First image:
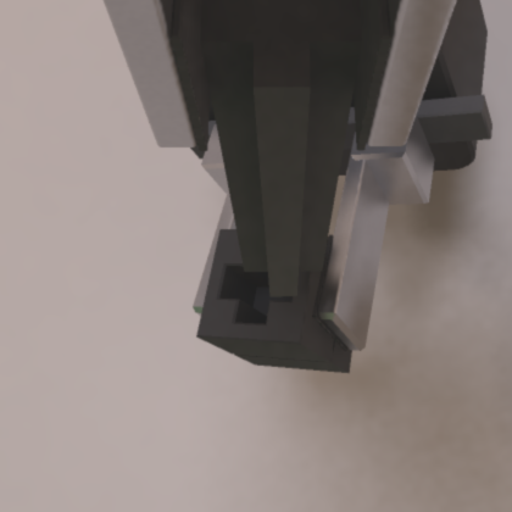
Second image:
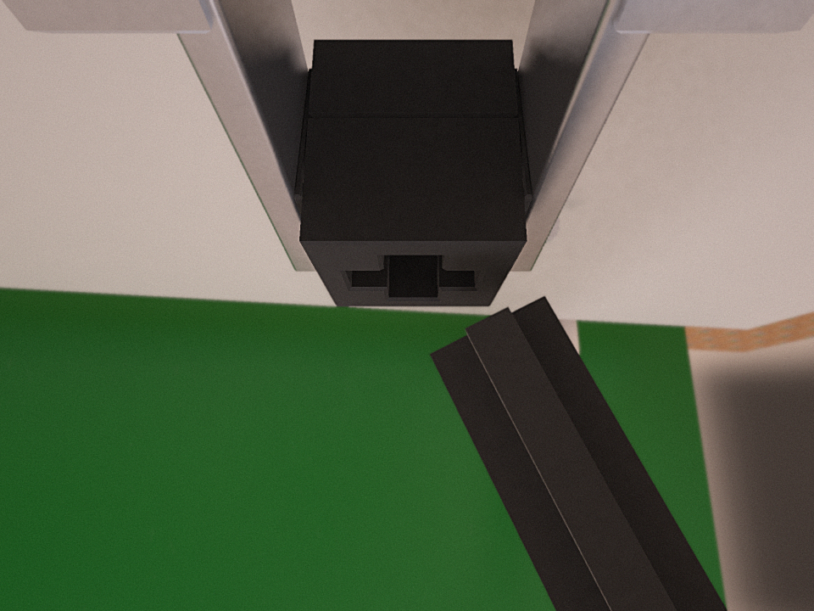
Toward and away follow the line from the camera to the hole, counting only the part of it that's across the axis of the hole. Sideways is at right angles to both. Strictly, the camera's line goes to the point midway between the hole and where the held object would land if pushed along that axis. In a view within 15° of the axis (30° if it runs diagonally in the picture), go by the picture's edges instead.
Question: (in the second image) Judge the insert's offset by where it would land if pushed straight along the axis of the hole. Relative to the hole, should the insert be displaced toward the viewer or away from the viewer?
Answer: Away from the viewer
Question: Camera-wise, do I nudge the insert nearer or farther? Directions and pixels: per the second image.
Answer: farther
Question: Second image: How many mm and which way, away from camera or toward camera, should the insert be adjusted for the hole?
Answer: 2.2 mm away from the camera.
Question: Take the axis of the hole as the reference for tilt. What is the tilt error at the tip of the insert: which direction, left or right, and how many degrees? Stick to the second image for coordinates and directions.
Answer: Left, 25°
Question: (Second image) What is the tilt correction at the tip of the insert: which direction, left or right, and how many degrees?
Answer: Right, 25°
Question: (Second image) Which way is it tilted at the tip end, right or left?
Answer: left
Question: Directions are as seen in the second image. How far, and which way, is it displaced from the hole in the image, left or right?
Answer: 10.7 mm right
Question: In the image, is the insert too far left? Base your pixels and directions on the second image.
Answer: No
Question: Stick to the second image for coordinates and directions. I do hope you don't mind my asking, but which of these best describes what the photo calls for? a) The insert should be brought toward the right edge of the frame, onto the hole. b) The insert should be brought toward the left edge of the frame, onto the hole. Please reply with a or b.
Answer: b
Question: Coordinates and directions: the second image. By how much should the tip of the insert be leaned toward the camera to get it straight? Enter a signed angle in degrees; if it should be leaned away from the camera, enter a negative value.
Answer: -2°
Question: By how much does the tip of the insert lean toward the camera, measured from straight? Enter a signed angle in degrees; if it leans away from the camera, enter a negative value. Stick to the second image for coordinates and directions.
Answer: 2°
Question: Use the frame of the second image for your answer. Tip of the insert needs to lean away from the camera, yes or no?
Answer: Yes
